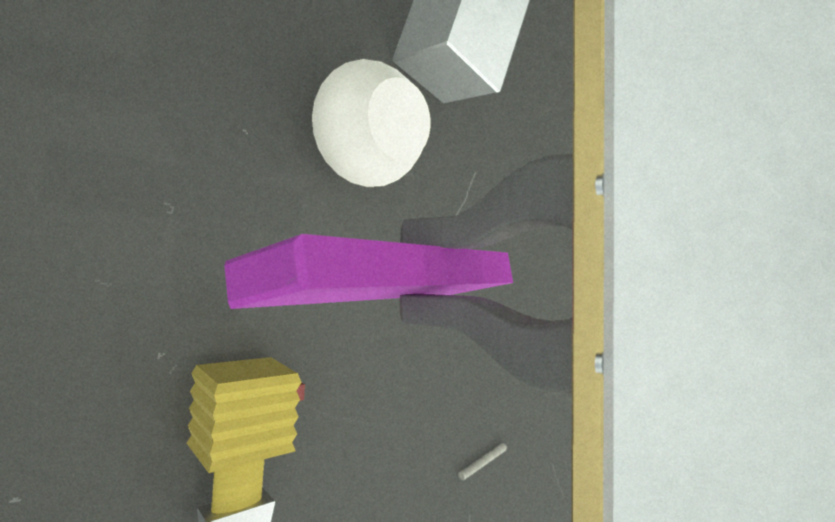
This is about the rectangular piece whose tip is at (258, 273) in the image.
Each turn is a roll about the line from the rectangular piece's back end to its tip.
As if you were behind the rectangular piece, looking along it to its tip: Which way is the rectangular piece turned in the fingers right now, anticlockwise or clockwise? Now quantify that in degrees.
Clockwise, 11.5 deg

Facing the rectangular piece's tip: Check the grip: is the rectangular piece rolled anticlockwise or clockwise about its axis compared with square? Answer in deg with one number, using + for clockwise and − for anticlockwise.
-11.5
